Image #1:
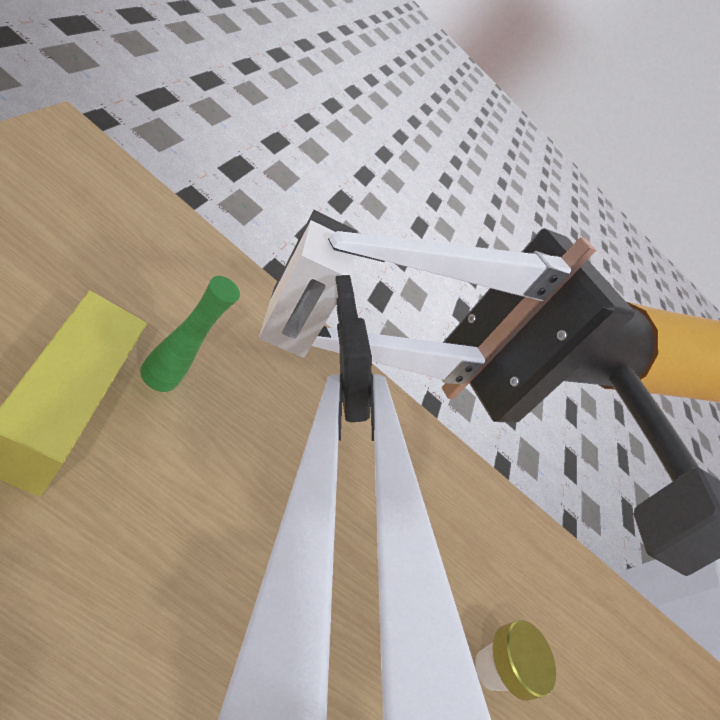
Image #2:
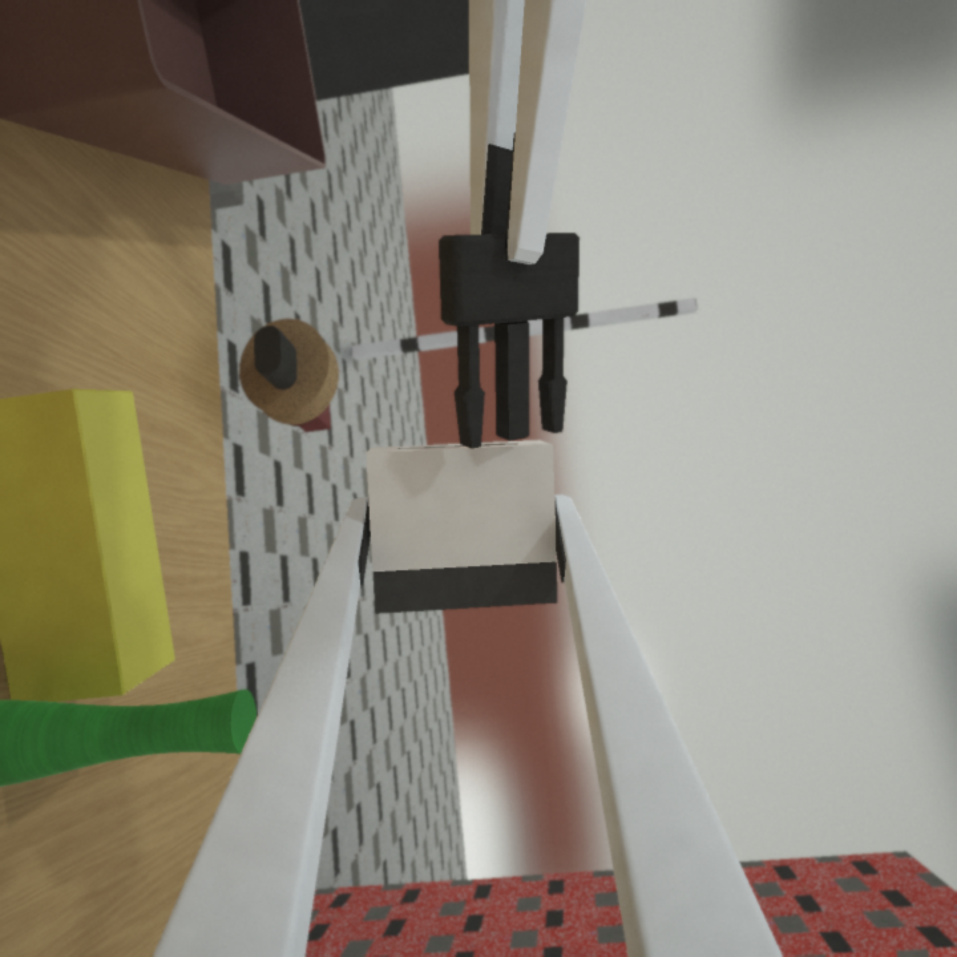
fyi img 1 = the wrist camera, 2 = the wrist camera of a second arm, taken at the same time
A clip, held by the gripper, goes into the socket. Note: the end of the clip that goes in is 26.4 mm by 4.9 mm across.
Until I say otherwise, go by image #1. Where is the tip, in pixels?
[343, 302]
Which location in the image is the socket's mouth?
[303, 310]
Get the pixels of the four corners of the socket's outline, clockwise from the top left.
[311, 278], [326, 285], [295, 339], [280, 333]
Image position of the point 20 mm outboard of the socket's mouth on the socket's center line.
[295, 345]
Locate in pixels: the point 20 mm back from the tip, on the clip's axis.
[349, 342]
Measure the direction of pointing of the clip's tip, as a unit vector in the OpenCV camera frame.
[-0.12, -0.70, 0.71]
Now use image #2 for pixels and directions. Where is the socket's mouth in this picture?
[458, 446]
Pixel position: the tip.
[512, 437]
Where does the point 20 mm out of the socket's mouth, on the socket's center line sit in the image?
[454, 357]
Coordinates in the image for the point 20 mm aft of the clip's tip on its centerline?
[512, 343]
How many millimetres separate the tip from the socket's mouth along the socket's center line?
1.9 mm
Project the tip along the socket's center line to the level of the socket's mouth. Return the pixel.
[513, 446]
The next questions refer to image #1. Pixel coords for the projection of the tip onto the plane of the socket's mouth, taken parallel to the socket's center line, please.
[343, 299]
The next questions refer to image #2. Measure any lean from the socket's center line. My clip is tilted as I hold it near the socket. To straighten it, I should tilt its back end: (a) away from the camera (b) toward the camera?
a
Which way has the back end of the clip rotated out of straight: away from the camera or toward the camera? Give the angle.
Toward the camera, 11°
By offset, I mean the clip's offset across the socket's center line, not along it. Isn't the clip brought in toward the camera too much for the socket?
Yes
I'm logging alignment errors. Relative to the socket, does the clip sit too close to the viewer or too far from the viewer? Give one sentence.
It sits too close to the viewer.
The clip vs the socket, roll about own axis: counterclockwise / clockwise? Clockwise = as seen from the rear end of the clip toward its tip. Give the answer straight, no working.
Counterclockwise
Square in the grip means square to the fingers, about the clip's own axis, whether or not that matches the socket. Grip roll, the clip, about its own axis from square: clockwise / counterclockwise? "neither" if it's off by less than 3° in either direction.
neither
